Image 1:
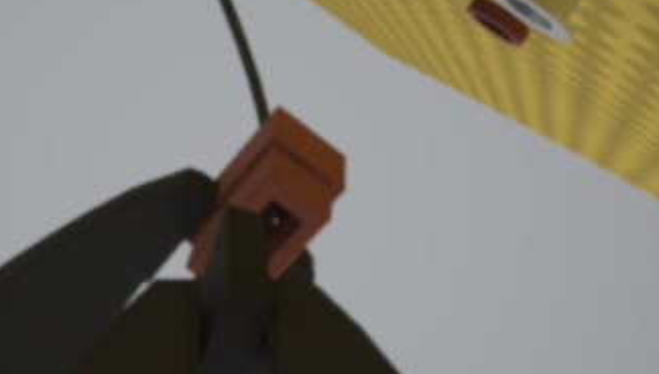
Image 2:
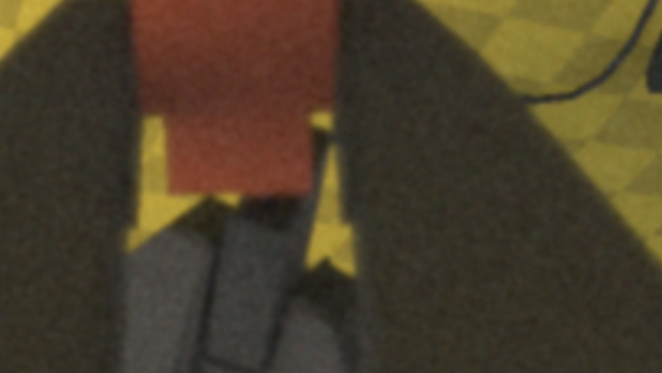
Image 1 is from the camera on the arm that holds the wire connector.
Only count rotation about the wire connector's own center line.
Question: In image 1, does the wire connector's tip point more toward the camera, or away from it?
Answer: Away

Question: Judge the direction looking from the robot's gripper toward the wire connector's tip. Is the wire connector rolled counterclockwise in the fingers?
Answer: No
